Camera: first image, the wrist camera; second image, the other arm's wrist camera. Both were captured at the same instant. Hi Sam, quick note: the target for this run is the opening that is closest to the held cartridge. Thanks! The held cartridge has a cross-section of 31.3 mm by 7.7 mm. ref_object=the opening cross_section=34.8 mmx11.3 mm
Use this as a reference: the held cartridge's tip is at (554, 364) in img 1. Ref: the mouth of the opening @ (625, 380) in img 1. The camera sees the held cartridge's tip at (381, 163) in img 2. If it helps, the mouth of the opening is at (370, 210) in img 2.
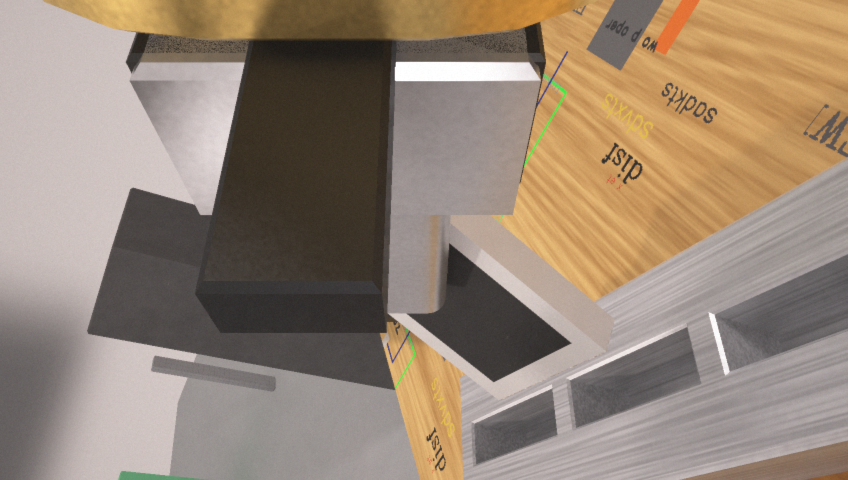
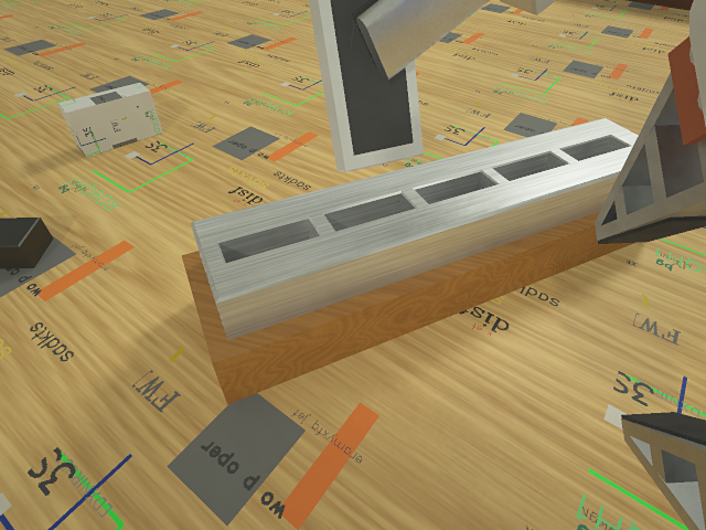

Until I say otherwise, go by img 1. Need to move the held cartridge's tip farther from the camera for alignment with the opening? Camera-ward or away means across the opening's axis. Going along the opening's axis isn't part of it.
yes
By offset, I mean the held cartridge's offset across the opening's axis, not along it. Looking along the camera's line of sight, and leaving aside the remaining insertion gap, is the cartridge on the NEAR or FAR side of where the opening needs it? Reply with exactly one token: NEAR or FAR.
NEAR
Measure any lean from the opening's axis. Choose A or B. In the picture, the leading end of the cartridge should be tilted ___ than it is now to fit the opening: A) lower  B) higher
B
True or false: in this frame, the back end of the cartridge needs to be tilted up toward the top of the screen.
False
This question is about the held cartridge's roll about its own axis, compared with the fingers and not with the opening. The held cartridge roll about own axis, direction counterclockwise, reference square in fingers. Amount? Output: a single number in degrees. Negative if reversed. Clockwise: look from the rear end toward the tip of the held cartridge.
0
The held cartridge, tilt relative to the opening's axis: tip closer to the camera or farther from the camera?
closer
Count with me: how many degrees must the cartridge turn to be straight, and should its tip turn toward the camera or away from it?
12 degrees, away from the camera.
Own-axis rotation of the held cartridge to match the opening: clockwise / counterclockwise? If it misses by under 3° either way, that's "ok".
ok
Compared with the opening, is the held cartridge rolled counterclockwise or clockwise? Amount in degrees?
0°
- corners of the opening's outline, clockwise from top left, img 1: (567, 379), (684, 326), (698, 381), (573, 427)
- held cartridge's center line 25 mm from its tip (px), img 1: (457, 285)
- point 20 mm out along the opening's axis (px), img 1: (551, 363)
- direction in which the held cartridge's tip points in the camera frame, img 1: [0.77, 0.62, 0.14]
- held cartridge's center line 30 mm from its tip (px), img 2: (369, 72)
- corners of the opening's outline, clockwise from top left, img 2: (324, 212), (401, 192), (415, 207), (336, 230)
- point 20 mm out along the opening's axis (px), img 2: (373, 165)
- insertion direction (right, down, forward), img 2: [-0.02, 0.71, 0.70]
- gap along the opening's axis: 21.1 mm
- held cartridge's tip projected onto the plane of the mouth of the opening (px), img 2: (376, 210)
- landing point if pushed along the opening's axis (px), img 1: (634, 382)
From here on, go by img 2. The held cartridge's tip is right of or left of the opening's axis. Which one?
right
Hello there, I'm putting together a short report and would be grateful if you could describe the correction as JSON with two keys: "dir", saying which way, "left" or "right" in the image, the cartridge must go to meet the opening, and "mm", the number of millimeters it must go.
{"dir": "left", "mm": 2.5}
